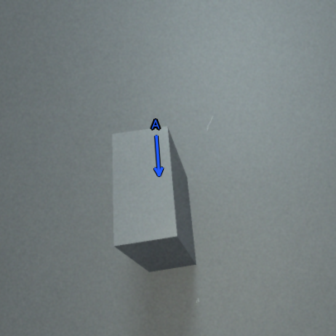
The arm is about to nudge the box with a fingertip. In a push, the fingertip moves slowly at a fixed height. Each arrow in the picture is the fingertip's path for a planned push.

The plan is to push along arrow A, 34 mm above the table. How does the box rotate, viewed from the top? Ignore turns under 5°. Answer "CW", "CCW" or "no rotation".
no rotation
